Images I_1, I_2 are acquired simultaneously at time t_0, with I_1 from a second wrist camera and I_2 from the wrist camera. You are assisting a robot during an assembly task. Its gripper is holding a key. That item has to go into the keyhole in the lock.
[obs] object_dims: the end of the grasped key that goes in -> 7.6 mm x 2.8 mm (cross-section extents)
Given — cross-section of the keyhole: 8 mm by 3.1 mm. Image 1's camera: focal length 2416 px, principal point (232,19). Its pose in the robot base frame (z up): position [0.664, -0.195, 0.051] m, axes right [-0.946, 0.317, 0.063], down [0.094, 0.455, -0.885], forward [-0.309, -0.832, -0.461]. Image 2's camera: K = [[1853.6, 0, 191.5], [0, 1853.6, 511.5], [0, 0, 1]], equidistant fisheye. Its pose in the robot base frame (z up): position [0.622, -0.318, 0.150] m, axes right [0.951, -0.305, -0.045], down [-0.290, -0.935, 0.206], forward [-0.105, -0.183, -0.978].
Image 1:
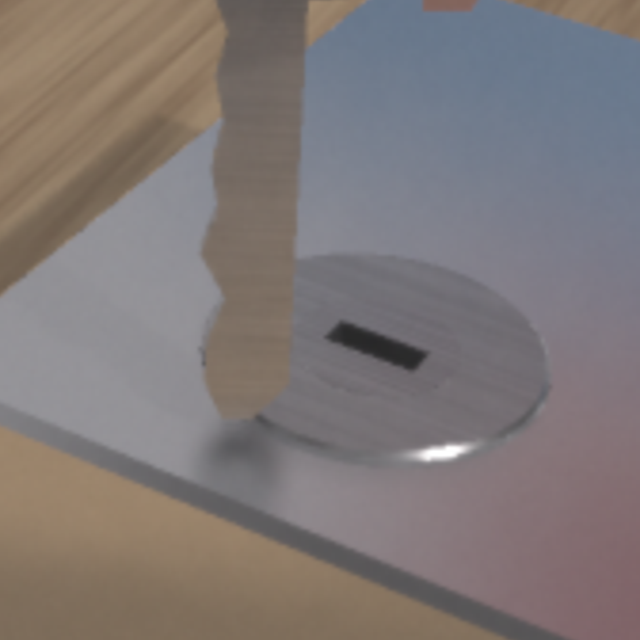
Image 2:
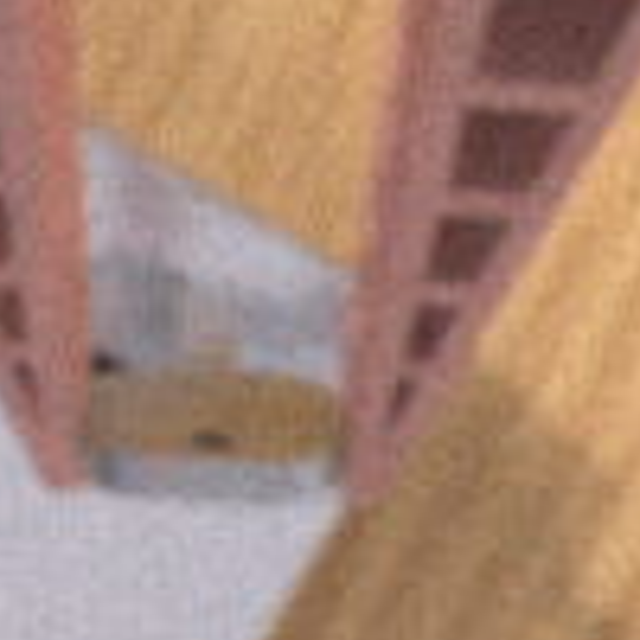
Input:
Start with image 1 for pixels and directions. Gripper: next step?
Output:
Tilt the key's tail end 2° right and 11° toward the camera, pivoting on its tip. Turn it 28° clockwise, as seen from its tail end. Move the key 10.4 mm right and 11.0 mm away from the camera. Then push it straight in.
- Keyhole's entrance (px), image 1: (376,346)
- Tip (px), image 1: (236,411)
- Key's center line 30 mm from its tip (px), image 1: (253,31)
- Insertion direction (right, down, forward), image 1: [-0.06, 0.89, 0.46]
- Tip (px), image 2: (218,290)
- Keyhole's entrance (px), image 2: (118,376)
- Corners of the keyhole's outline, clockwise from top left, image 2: (95,346), (155,382), (141,405), (82,370)
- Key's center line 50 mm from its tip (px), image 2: (211,452)
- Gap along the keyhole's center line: 0.5 mm
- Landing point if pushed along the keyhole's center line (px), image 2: (218,290)
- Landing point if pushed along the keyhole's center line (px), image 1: (236,416)
